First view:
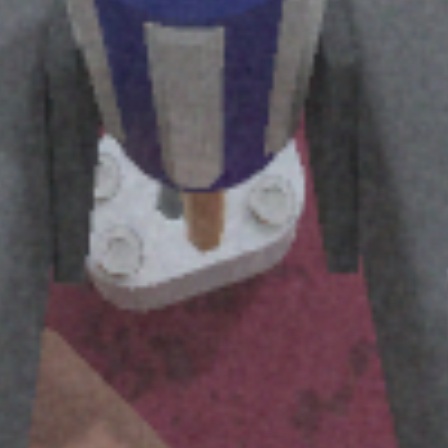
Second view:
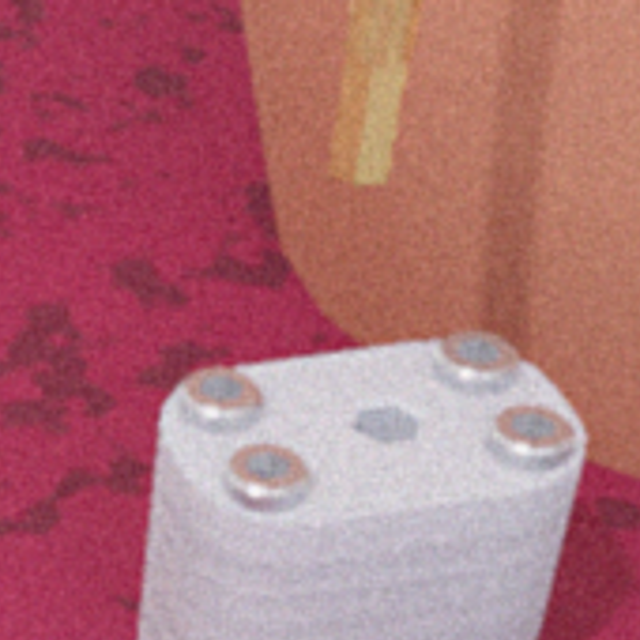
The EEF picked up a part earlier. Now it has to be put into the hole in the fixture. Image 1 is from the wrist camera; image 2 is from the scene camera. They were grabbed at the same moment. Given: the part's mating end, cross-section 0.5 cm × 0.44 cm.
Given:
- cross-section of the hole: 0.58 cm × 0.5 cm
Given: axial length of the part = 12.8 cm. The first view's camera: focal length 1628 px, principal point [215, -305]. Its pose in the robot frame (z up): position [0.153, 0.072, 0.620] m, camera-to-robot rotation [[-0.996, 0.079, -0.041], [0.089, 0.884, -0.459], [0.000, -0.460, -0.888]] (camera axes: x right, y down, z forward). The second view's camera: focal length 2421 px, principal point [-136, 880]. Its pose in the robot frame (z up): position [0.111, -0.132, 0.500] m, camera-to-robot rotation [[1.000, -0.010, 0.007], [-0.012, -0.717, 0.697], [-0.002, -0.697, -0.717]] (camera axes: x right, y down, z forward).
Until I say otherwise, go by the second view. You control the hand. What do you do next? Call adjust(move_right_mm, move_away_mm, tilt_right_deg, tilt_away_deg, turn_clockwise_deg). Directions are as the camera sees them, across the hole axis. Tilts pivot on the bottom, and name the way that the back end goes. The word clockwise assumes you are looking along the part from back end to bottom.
adjust(5.5, -6.6, 0, 0, 0)

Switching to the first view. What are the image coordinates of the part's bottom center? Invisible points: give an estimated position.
[205, 233]

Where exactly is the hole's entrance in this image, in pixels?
[174, 199]

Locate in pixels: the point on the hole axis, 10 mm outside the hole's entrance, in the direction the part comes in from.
[173, 185]

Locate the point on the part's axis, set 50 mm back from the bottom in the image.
[203, 150]

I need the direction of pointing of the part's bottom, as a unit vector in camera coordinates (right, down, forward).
[0.00, 0.46, 0.89]

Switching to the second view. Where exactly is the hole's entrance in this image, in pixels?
[388, 419]

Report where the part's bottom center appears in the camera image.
[358, 173]

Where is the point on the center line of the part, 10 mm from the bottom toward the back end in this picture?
[378, 50]

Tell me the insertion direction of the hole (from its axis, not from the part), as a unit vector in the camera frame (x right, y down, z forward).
[0.00, 0.70, 0.72]

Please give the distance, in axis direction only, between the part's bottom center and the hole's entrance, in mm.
17.5 mm

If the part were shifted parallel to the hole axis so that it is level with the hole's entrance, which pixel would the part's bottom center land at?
[328, 365]

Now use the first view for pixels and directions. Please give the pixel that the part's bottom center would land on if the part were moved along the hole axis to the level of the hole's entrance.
[206, 254]

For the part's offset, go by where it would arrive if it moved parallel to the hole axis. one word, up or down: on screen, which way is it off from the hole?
down
